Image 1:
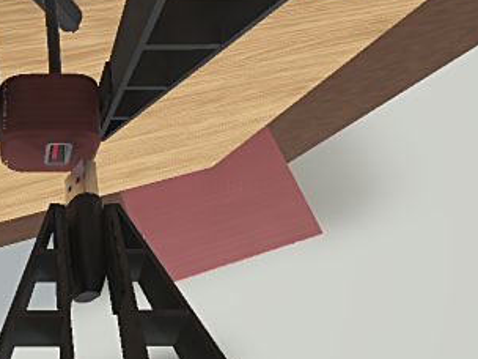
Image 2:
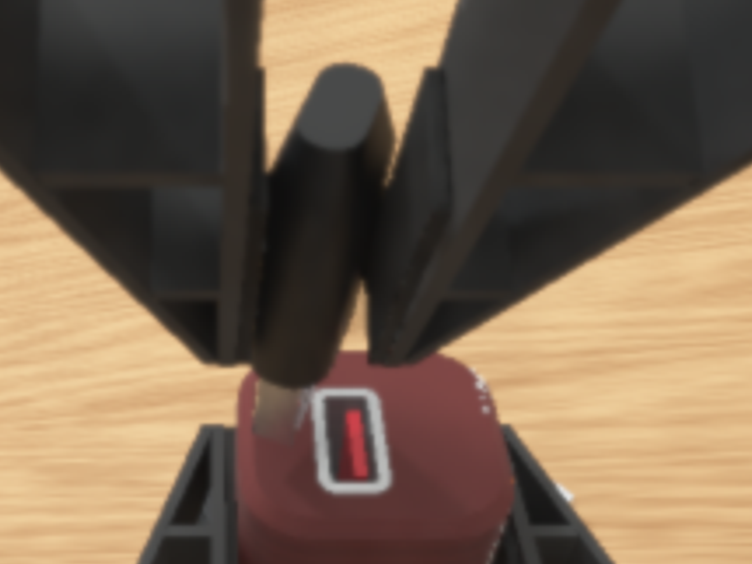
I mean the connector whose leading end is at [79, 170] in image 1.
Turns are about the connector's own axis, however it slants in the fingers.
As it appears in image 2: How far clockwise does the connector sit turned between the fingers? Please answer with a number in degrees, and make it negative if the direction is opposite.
+21
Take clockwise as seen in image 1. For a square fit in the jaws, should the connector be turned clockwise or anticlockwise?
anticlockwise
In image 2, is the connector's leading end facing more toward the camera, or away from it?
away
